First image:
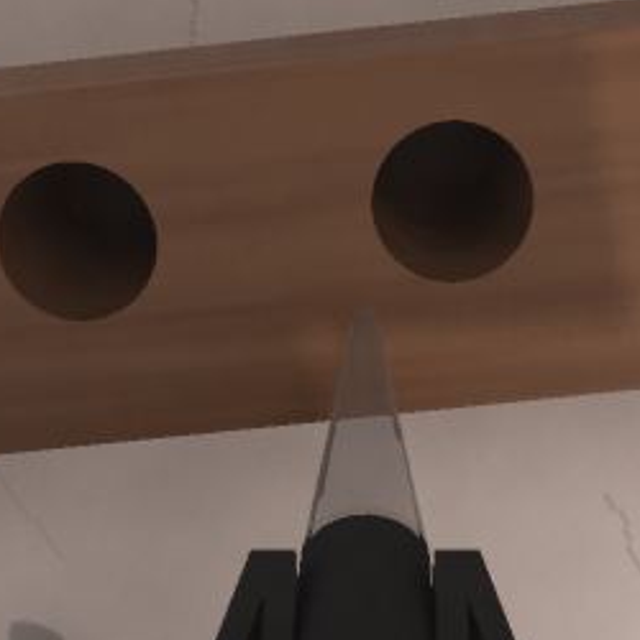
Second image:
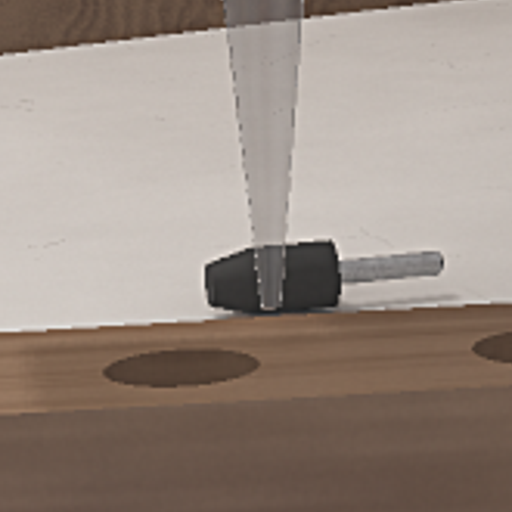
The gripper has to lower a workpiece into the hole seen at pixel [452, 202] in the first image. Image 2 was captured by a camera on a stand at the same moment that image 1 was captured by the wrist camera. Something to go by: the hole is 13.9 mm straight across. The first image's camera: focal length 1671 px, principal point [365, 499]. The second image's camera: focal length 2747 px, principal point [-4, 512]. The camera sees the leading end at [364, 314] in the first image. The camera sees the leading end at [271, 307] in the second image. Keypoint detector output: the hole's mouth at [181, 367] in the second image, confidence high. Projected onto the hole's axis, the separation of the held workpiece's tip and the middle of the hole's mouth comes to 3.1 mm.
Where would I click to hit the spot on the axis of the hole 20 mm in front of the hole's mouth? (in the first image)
[466, 245]
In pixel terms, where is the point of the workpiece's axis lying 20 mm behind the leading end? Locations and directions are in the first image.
[365, 438]
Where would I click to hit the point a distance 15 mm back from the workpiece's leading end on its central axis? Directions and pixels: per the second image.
[266, 142]
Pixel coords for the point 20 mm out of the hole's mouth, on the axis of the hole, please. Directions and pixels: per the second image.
[168, 143]
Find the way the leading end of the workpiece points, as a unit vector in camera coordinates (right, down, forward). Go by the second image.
[0.03, 1.00, 0.03]
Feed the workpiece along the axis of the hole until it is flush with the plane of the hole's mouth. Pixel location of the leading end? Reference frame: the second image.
[272, 340]
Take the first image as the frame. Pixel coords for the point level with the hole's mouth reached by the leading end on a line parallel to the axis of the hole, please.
[364, 306]
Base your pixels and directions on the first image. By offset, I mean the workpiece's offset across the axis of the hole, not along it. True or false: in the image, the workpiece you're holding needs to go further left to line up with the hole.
False
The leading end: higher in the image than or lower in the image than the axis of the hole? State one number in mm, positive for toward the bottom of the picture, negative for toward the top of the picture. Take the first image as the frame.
9.1
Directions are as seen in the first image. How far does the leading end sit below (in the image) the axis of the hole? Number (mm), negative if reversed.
9.1
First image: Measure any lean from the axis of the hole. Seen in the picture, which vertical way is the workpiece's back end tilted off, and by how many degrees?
Down, 15.1°
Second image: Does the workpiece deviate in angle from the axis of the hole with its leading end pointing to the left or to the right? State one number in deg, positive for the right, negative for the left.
-1.4
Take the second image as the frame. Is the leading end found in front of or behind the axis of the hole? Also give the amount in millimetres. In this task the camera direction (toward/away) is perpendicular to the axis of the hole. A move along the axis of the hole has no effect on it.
8.4 mm behind
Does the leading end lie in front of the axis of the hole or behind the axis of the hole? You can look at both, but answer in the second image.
Behind
